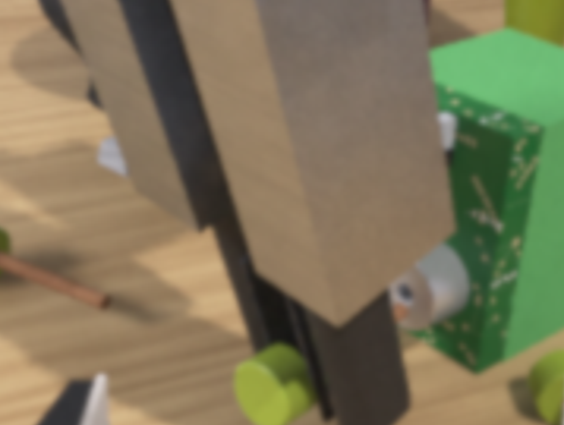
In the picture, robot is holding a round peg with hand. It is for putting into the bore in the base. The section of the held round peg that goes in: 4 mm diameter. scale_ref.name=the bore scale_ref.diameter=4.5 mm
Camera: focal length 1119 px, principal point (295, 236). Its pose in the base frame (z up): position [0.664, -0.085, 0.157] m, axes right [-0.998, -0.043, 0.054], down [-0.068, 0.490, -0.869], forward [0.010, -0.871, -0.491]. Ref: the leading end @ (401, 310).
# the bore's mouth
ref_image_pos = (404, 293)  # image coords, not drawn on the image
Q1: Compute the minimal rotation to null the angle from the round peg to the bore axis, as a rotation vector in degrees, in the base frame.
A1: [0, 0, -6]
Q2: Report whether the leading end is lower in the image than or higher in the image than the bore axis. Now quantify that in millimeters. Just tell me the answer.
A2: lower, 3 mm
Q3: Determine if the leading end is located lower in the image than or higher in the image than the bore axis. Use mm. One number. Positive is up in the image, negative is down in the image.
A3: -3
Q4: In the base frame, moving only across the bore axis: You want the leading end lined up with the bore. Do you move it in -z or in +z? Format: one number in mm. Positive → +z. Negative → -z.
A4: +3
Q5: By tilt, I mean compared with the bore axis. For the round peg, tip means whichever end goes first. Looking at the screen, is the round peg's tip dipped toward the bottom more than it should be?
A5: No
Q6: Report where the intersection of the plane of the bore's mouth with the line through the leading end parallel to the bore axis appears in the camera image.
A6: (408, 307)
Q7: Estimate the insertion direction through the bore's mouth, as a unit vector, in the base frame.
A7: [-0.72, -0.69, 0.00]
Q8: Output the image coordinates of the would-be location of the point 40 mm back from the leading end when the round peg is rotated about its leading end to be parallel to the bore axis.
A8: (268, 373)
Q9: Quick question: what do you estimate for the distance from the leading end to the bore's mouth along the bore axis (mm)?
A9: 2 mm
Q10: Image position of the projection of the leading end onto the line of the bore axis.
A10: (396, 296)
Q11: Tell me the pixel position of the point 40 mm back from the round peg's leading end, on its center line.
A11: (282, 383)
